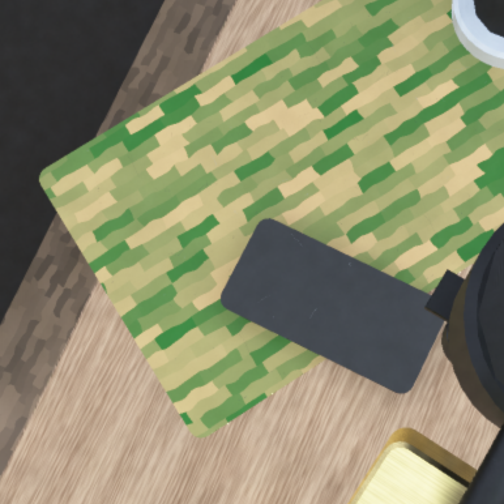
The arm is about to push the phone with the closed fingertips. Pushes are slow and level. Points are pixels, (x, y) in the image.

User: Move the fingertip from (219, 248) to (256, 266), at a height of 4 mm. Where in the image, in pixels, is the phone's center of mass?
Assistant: (334, 305)

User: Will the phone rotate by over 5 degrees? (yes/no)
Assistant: no
